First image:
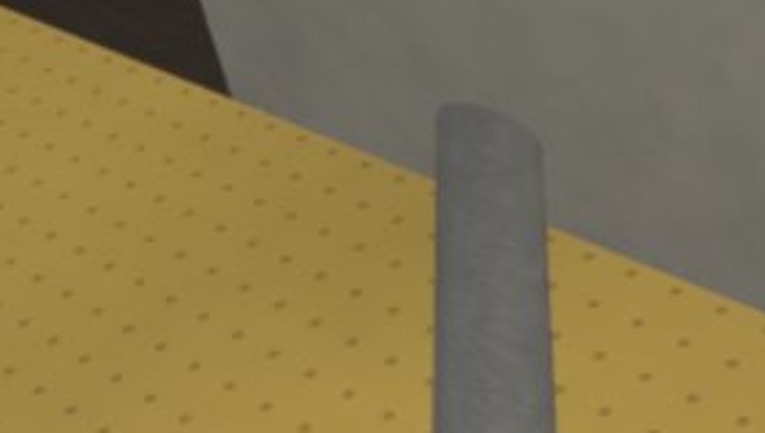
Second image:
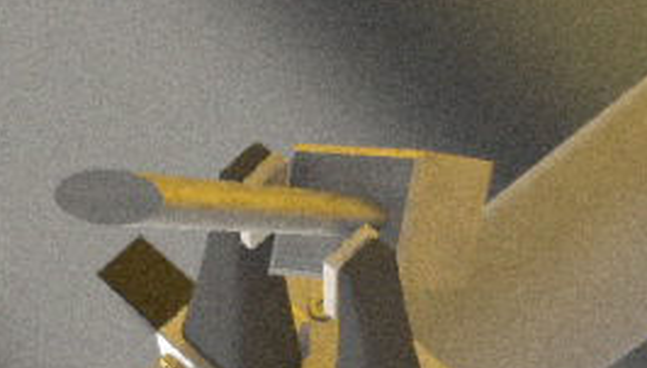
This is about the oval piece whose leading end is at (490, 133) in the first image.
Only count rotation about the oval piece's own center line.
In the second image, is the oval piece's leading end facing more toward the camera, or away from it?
toward

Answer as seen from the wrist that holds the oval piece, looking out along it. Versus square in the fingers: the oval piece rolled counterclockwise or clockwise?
clockwise

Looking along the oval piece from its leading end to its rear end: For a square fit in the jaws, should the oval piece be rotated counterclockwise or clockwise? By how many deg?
32 degrees clockwise

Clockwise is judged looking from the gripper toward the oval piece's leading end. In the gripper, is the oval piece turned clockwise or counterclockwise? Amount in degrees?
32 degrees clockwise

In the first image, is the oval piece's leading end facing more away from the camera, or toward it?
away

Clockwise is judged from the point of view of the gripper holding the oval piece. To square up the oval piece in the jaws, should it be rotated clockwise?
no
